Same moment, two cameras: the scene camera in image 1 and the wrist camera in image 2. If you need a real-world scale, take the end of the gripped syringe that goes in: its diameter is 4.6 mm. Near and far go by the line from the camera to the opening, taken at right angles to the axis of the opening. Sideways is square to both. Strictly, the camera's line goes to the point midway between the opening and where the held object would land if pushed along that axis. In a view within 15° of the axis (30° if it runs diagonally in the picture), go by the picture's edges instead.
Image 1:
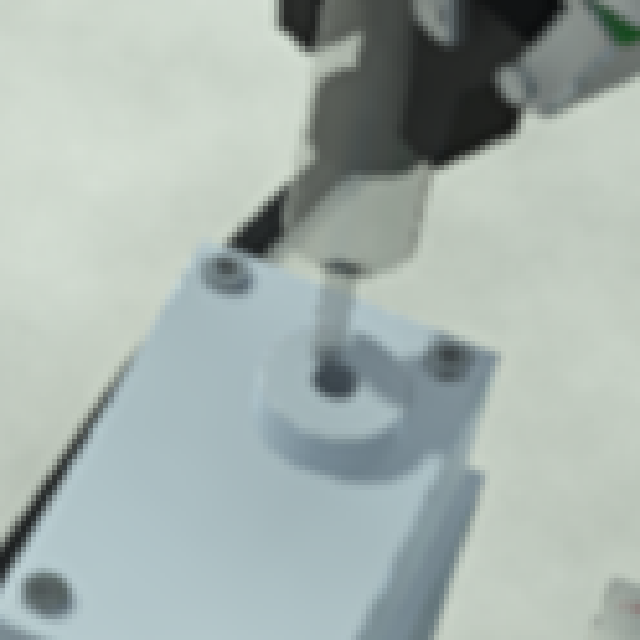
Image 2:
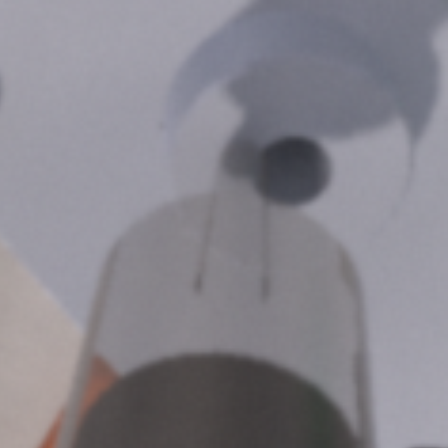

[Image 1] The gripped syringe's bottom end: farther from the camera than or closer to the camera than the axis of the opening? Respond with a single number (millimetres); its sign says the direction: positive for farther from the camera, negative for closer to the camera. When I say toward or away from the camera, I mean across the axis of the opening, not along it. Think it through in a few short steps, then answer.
Image 1: tip at (325, 355), opening at (336, 381)
Image 2: tip at (242, 163), opening at (292, 172)
Let g be the gap along the axis, d the offset away from image 1's camera, and s the offset to the right in image 1
s ≈ -2.2 mm
In image 1 it looks 2.9 mm out along the axis: 0.64 g + 0.77 d = 2.9
In image 2 it looks -1.6 mm out along the axis: 0.54 g - 0.76 d - 0.38 s = -1.6
Solving: g = 0.4 mm, d = 3.5 mm
So: 3.5
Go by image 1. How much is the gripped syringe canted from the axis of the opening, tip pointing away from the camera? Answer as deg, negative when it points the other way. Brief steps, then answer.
Tip at (325, 355)
50 mm back along its center line: (386, 50)
If it were straight, that would be at (392, 95)
The difference has a component of 46.4 px farther from the camera
At about 5.92 px/mm, that's 46.4 / 5.92 = 7.8 mm
Its back end leans asin(7.8 / 50) = 9° that way, so its tip points closer to the camera
So: -9
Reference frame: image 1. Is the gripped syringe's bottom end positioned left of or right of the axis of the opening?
Left
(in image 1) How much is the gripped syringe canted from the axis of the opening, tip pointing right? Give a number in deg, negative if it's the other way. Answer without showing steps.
2
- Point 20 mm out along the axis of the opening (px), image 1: (362, 282)
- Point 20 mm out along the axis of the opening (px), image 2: (331, 337)
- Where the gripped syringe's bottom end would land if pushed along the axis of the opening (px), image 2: (242, 160)
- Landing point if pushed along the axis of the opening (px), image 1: (324, 357)
